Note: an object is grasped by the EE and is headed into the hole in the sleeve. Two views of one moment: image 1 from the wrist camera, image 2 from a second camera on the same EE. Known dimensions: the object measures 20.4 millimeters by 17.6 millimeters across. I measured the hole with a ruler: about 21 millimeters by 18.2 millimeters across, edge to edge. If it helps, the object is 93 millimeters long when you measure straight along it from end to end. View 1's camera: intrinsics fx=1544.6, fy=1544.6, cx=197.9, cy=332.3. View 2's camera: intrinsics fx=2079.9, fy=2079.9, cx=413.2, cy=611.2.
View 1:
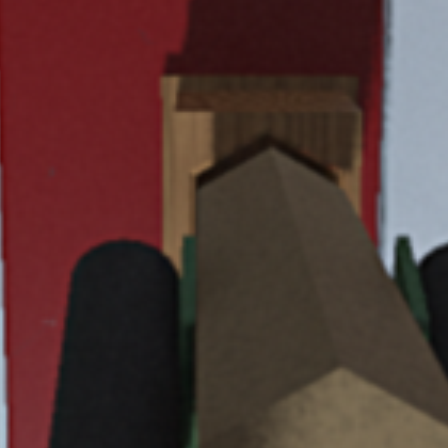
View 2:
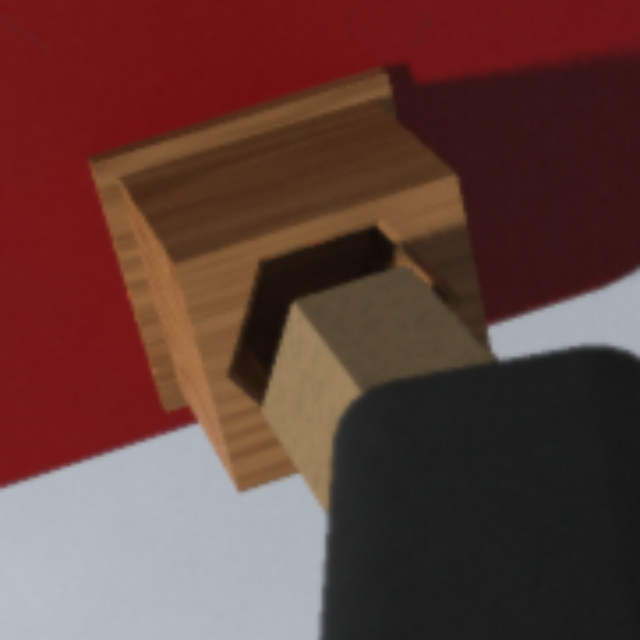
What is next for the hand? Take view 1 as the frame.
It's lined up and straight, so guide it straight in.
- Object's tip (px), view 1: [270, 232]
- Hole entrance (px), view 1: [267, 217]
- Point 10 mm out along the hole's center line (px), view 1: [270, 232]
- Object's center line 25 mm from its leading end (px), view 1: [281, 278]
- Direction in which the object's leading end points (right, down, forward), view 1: [0.00, -0.26, 0.97]
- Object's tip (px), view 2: [371, 374]
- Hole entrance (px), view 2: [345, 337]
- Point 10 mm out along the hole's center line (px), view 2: [378, 379]
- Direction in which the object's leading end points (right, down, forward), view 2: [-0.31, -0.47, 0.83]
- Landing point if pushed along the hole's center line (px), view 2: [343, 338]
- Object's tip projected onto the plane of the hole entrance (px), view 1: [267, 218]
